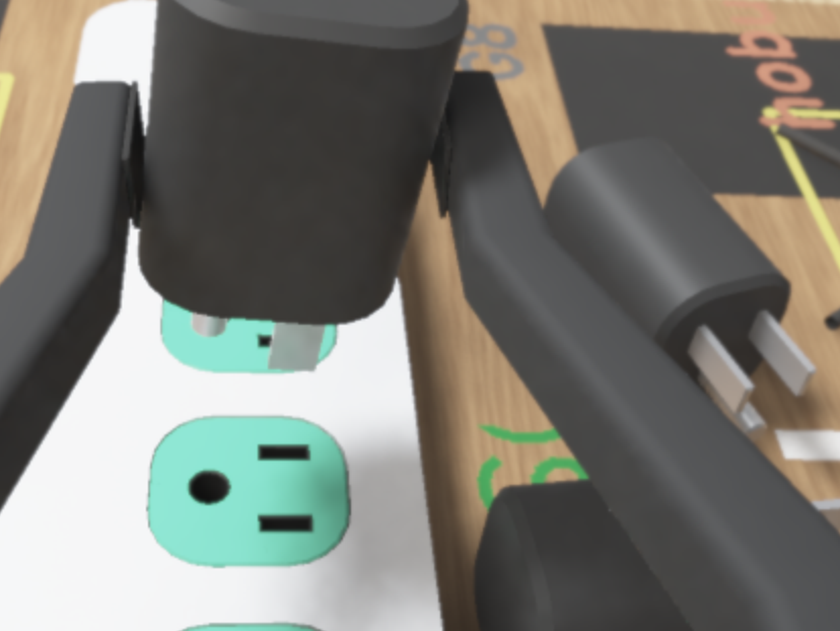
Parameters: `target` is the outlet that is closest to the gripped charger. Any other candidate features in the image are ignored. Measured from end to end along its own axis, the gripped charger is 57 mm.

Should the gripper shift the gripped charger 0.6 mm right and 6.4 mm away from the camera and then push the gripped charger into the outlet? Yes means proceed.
No. That move goes the wrong way. Swing the gripped charger's top 5° left, pivoting on its tip. Shift the gripped charger 0.6 mm right and 6.4 mm toward the camera. Then guide it straight in.
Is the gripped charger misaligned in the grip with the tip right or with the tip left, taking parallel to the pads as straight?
left
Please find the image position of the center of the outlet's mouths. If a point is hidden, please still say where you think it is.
(249, 486)
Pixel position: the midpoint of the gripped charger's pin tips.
(252, 330)
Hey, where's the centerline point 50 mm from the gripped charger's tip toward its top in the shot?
(307, 12)
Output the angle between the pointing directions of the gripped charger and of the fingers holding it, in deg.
90°
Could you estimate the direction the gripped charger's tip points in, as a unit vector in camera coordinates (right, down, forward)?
[-0.18, 0.73, 0.67]
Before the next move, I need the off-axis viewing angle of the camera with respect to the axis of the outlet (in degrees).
36°
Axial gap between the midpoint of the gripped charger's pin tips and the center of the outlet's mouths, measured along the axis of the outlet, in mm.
26.5 mm
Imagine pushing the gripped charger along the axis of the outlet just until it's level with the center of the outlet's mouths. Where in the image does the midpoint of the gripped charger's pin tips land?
(247, 451)
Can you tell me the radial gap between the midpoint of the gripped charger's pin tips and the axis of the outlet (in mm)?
6.4 mm
